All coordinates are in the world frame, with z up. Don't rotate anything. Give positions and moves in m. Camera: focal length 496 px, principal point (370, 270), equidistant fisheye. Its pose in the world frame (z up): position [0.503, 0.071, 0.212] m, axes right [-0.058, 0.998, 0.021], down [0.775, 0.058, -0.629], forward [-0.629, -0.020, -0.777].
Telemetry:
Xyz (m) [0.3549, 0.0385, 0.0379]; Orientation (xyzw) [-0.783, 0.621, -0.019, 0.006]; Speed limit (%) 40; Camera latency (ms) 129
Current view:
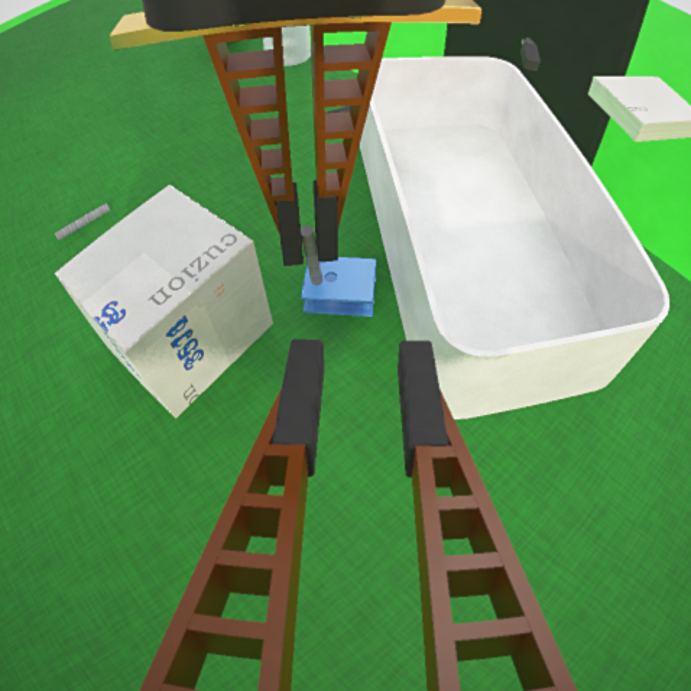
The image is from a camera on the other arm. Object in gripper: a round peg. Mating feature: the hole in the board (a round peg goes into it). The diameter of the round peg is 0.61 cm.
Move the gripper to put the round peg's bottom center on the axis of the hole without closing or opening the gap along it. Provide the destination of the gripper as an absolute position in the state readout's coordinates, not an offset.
[0.3518, 0.0452, 0.0379]

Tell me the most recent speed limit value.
40%

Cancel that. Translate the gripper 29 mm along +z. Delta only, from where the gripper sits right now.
[0.0000, 0.0000, 0.0290]
